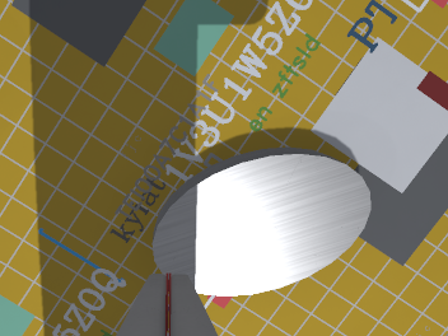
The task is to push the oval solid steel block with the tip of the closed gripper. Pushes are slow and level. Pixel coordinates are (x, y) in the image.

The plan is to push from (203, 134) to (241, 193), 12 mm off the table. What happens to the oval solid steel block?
It slides along with almost no turn.
